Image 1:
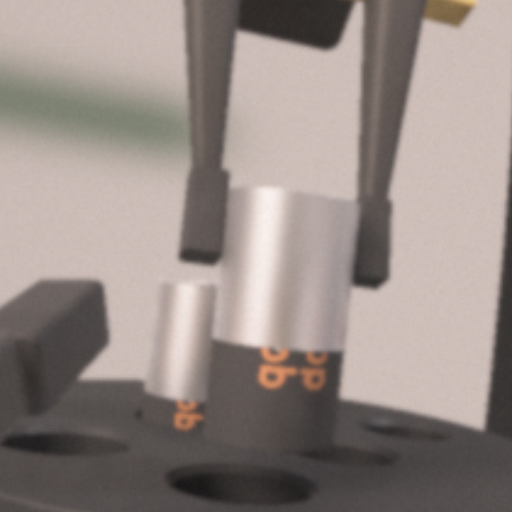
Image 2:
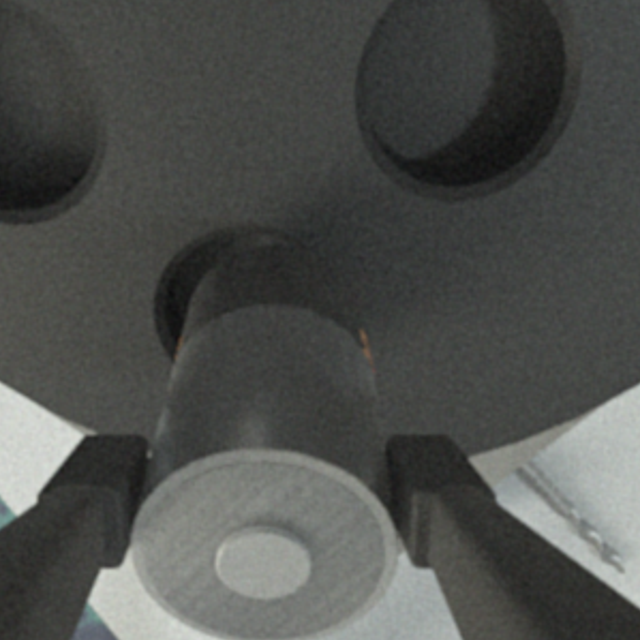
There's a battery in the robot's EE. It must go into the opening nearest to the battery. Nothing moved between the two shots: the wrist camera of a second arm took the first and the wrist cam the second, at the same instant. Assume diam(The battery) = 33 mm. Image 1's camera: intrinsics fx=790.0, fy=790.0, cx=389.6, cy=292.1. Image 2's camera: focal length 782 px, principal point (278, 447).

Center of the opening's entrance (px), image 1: (242, 482)
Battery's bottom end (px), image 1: (269, 438)
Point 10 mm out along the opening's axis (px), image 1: (248, 442)
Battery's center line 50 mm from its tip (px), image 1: (290, 240)
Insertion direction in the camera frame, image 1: [-0.13, 0.99, 0.00]
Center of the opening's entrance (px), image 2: (247, 317)
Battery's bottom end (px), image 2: (276, 328)
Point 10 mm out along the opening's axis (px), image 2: (245, 341)
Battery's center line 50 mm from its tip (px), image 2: (267, 501)
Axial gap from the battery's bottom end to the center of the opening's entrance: 10.5 mm
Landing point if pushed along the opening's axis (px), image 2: (276, 303)
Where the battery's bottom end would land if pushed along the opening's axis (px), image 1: (263, 480)
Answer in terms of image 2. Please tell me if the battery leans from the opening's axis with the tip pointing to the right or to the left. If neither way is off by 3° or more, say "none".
none
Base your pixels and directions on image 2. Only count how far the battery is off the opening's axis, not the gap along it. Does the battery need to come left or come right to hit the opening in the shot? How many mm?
Left, 5.6 mm
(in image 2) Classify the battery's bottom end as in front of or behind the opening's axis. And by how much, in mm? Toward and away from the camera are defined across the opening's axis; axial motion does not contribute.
In front, 3.3 mm
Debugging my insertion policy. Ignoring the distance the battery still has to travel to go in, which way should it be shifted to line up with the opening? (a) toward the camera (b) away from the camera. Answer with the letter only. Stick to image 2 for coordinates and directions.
b
